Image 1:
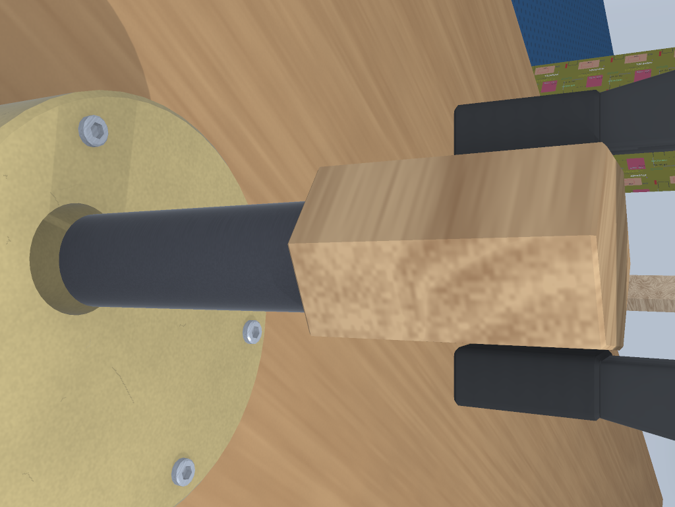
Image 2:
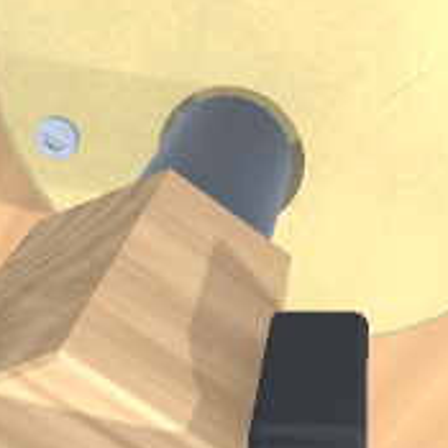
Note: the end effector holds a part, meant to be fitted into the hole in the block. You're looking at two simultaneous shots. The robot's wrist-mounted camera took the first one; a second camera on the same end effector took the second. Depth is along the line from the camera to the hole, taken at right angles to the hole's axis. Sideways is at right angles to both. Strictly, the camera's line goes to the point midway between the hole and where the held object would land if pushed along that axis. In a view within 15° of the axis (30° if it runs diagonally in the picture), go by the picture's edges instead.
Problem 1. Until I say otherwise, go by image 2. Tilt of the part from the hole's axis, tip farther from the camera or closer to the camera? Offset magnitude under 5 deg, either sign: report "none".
none
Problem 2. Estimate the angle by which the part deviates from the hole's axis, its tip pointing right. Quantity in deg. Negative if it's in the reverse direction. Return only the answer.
+1
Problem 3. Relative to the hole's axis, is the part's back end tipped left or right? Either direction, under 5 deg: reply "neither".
neither
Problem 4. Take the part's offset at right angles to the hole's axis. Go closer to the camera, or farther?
Farther.
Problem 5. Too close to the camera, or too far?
Too close.
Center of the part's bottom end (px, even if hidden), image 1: (89, 260)
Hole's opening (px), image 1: (78, 259)
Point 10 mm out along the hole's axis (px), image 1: (116, 259)
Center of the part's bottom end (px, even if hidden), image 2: (231, 153)
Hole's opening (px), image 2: (231, 159)
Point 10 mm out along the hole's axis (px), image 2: (223, 181)
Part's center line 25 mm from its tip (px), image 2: (205, 210)
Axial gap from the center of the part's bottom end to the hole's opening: 1 mm
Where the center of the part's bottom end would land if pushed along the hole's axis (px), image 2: (232, 150)
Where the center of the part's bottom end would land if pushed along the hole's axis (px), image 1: (84, 260)
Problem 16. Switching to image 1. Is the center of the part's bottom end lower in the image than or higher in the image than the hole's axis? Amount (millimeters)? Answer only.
0 mm
